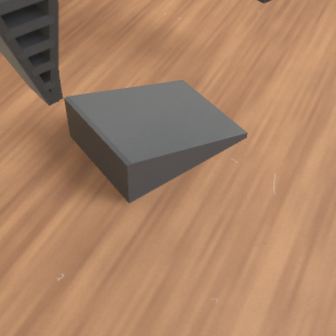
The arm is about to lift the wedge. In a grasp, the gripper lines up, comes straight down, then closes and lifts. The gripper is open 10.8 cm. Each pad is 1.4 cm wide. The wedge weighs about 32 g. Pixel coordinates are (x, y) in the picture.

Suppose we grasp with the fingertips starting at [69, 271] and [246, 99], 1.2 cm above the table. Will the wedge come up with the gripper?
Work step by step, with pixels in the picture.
Way in: clear.
The fingers overlap it by 0.7 cm from their tips.
They meet a corner or a slope.
That's too steep for friction to hold.
Answer: No
